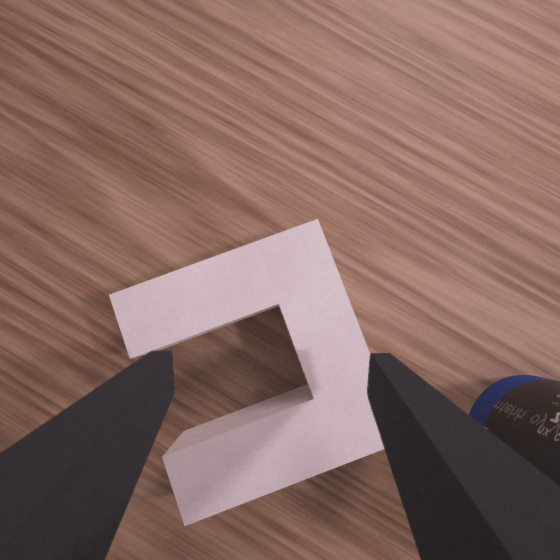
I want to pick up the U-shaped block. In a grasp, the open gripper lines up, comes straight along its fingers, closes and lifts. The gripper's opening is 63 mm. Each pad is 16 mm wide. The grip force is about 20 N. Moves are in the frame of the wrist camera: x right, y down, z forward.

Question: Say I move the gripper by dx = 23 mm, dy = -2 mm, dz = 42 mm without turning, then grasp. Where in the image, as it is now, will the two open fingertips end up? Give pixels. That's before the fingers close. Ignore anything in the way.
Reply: [253, 343] and [398, 345]

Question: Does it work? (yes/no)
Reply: yes
